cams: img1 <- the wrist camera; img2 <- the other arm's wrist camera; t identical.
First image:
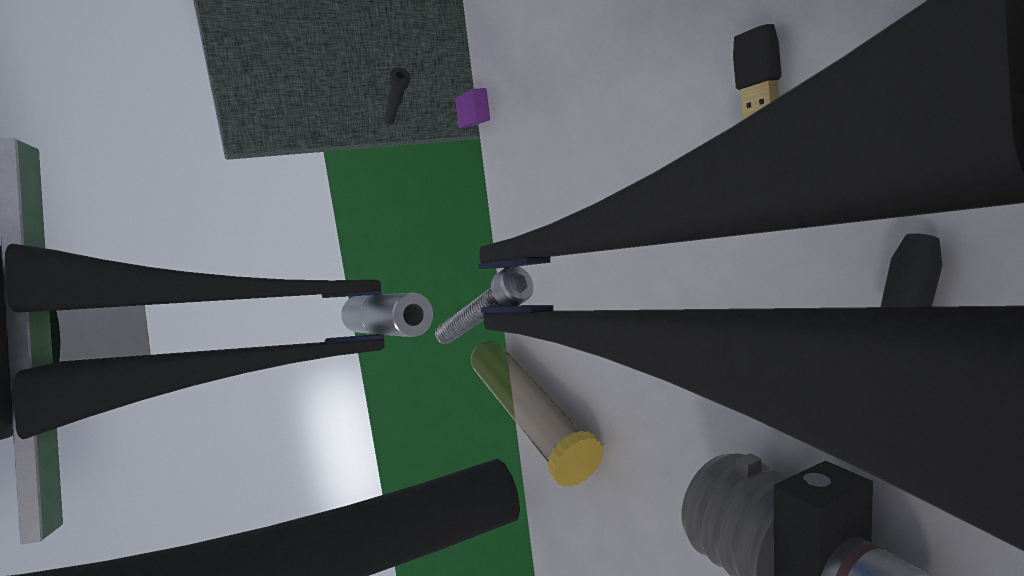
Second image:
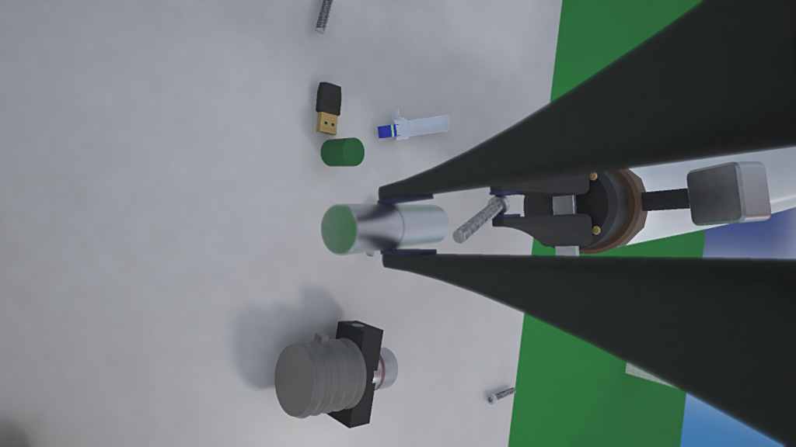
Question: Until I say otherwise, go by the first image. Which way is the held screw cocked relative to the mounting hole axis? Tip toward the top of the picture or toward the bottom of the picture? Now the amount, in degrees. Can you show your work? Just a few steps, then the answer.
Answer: Tip at (443, 334)
30 mm back along its center line: (491, 301)
If it were straight, that would be at (500, 338)
The difference has a component of 37.0 px toward the top of the picture
At about 3.97 px/mm, that's 37.0 / 3.97 = 9.3 mm
Its back end leans asin(9.3 / 30) = 18° that way, so its tip points toward the bottom of the picture
=> Down, 18°

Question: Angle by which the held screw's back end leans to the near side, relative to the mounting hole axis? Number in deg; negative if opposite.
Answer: 4

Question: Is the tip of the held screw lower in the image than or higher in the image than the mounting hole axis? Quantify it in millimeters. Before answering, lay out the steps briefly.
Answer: Tip at (443, 334), mounting hole at (413, 314)
Gap along the axis ≈ 19.7 mm
Pushed straight in, it lands at (414, 332)
Its miss has a component of 17.9 px toward the bottom of the picture
Scale that way ≈ 3.12 px/mm
Offset = 17.9 / 3.12 = 5.7 mm
=> Lower, 5.7 mm

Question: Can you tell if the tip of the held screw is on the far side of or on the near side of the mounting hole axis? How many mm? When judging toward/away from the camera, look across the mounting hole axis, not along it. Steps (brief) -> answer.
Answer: The first image: tip at (443, 334), mounting hole at (413, 314)
The second image: tip at (458, 237), mounting hole at (432, 224)
Let g be the gap along the axis, d the offset away from the first image's camera, and s the offset downward in the first image
s ≈ 5.7 mm
In the first image it looks 8.9 mm out along the axis: 0.43 g + 0.9 d - 0.03 s = 8.9
In the second image it looks 10.2 mm out along the axis: 0.52 g - 0.85 d + 0.11 s = 10.2
Solving: g = 19.6 mm, d = 0.7 mm
=> Far side, 0.7 mm
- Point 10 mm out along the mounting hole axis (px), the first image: (427, 314)
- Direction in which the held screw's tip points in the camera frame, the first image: [-0.49, 0.35, 0.80]
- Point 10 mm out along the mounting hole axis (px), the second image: (445, 223)
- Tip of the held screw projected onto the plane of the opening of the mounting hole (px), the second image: (433, 240)

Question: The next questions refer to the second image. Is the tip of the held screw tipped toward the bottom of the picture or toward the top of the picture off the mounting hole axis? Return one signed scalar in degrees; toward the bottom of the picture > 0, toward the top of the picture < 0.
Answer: 18

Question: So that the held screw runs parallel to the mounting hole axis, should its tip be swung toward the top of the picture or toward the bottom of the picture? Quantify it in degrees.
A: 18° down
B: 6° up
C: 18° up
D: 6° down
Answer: C
